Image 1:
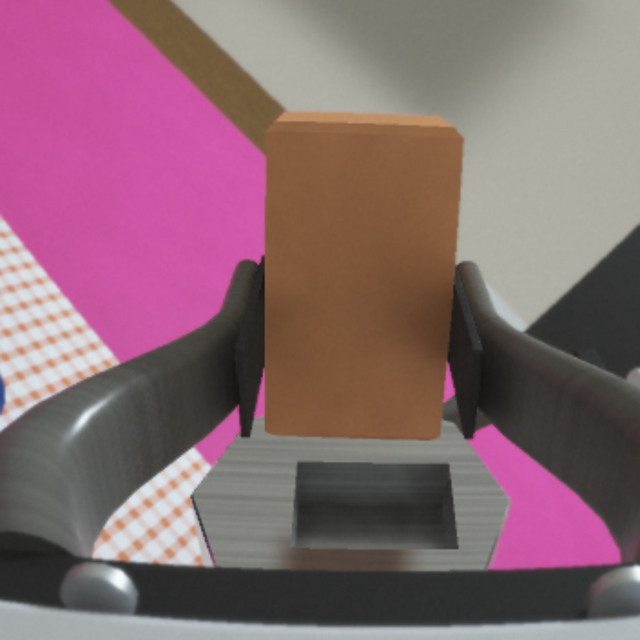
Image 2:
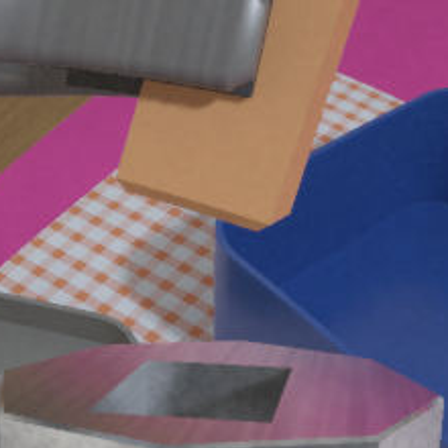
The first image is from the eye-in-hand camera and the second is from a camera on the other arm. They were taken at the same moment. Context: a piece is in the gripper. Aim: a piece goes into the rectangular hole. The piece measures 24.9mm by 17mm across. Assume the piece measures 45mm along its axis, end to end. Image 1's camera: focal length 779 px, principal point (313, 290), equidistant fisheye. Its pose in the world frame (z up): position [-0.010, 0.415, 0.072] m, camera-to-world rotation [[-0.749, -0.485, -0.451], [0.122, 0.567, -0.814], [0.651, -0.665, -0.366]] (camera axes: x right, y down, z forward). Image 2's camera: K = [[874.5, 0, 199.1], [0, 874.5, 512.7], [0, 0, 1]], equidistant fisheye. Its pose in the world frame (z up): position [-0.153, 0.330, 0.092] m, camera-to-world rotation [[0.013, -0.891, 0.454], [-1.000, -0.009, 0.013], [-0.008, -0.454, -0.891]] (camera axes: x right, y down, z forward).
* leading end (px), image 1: (352, 415)
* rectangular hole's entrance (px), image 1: (374, 504)
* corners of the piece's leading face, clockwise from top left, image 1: (281, 391), (421, 396), (430, 440), (274, 435)
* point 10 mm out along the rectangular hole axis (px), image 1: (377, 464)
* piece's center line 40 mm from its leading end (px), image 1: (362, 151)
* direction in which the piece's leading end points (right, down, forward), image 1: [-0.02, 0.95, 0.31]
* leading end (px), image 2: (209, 206)
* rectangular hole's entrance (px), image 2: (200, 387)
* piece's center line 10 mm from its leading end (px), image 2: (233, 126)
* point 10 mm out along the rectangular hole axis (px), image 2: (202, 303)
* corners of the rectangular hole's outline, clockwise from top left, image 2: (86, 411), (147, 360), (292, 368), (271, 423)
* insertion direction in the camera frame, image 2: [-0.01, 0.93, 0.37]
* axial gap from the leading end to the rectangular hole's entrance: 21 mm
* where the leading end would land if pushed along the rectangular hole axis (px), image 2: (206, 379)
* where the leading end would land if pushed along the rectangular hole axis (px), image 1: (348, 504)
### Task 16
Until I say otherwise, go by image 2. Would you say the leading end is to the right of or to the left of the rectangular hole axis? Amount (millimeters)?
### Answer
right, 1 mm
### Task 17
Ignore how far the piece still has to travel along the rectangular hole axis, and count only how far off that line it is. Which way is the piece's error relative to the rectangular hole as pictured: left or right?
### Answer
Right
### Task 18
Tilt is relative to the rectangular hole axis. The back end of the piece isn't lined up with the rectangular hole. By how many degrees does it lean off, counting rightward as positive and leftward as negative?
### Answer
+16°
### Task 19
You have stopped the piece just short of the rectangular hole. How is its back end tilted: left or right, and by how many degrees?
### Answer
Right, 16°
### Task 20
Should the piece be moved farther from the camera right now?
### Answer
No
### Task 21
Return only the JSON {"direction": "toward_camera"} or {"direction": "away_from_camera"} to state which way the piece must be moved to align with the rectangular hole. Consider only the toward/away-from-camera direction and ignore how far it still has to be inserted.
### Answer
{"direction": "toward_camera"}
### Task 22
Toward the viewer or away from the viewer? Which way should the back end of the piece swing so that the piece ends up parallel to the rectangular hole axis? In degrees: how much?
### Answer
away, 4°
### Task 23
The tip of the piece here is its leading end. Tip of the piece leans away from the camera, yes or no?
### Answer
Yes
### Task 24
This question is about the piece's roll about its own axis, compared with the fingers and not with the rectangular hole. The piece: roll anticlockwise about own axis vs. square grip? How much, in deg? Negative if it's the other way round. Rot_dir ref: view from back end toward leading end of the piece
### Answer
0
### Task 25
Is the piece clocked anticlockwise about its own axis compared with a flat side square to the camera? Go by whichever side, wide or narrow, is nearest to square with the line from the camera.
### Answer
no
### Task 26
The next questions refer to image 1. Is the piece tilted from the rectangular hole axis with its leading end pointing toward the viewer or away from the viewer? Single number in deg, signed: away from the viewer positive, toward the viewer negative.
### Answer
-16
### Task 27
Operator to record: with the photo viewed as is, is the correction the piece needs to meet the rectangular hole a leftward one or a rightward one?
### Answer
Rightward
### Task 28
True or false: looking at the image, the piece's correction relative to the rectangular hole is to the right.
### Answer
True
